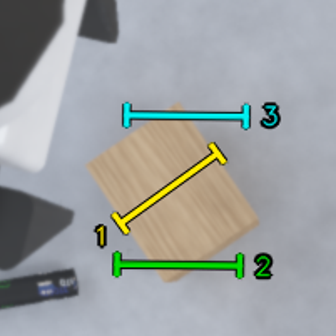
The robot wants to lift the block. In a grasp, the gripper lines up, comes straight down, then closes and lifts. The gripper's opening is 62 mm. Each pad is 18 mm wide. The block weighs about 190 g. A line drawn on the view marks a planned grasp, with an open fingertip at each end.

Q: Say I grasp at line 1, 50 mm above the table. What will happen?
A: It's held firmly, and lifts cleanly.
